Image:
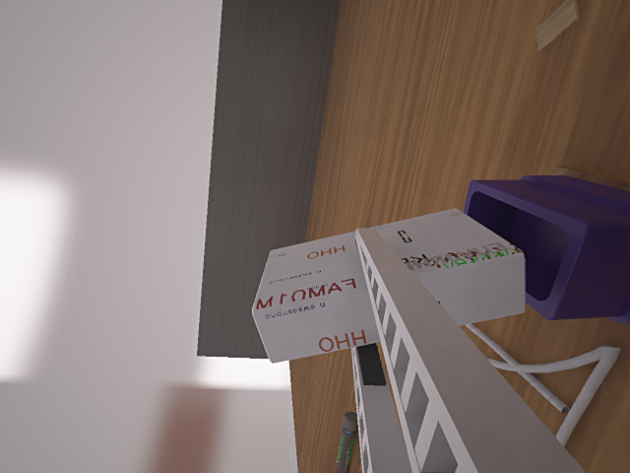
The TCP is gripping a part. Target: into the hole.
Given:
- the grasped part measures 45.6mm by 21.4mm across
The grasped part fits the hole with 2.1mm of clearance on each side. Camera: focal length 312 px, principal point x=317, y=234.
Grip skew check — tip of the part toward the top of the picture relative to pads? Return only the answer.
Yes
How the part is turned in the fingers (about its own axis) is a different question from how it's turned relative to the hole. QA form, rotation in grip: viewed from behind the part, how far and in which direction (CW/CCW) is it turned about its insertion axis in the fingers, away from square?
5° CCW
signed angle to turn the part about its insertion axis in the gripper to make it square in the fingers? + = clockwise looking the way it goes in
+5°
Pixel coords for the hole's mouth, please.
x=503, y=238
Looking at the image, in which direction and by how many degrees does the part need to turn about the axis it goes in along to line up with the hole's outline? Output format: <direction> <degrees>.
clockwise 2
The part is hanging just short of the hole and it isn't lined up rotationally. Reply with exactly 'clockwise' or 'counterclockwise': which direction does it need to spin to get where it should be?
clockwise
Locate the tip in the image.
x=485, y=252
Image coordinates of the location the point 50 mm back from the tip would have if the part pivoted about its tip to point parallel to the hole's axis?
x=345, y=256
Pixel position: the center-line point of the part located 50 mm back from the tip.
x=346, y=282
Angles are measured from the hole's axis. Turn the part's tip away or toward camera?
away
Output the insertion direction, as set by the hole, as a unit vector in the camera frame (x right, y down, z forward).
[0.99, -0.02, 0.12]
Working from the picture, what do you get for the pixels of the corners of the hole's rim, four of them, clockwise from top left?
x=472, y=188, x=572, y=231, x=545, y=306, x=460, y=243
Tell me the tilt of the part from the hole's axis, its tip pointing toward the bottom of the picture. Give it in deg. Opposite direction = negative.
-11
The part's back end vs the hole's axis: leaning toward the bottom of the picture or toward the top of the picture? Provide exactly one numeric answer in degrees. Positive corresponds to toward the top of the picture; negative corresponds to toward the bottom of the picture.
-11
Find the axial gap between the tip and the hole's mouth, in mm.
11.4 mm
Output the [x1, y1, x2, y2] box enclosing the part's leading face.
[455, 208, 525, 313]
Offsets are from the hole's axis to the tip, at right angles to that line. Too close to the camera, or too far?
Too close.
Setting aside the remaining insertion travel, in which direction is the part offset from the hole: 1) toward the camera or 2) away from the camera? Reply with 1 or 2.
1
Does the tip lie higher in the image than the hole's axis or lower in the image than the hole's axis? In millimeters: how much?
Lower, 4.8 mm
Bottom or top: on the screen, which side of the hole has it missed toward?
bottom
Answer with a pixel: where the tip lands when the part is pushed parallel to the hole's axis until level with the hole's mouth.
x=514, y=251
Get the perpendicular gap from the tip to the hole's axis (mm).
7.1 mm
